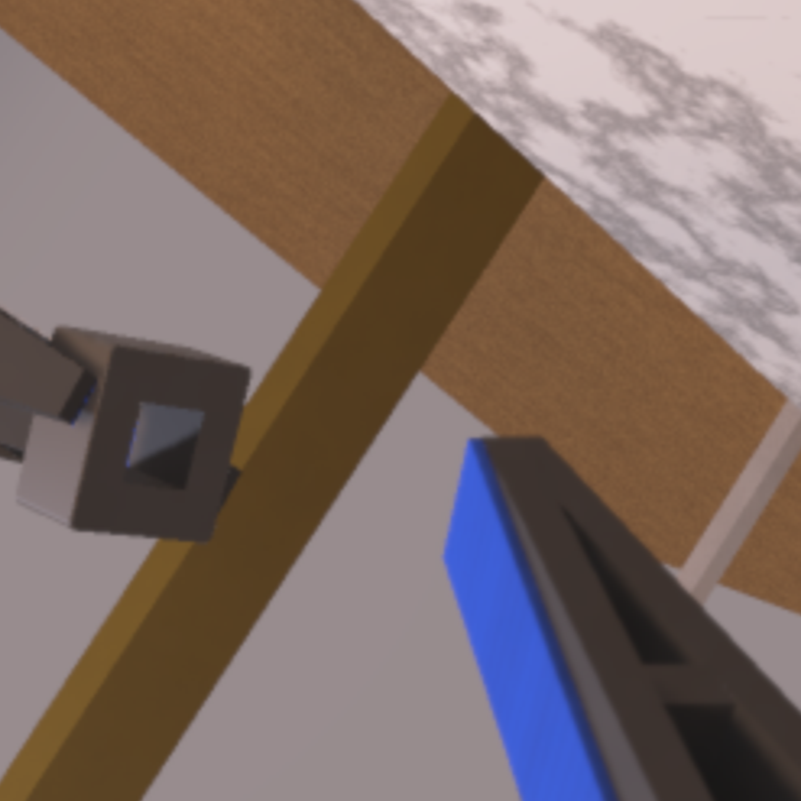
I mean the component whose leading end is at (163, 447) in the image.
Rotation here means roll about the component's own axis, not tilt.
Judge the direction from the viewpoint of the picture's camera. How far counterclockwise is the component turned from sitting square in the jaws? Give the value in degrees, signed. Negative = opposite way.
18
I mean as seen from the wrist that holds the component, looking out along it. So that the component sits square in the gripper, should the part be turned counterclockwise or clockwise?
Counterclockwise
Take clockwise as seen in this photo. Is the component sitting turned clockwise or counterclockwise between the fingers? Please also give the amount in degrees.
18 degrees counterclockwise
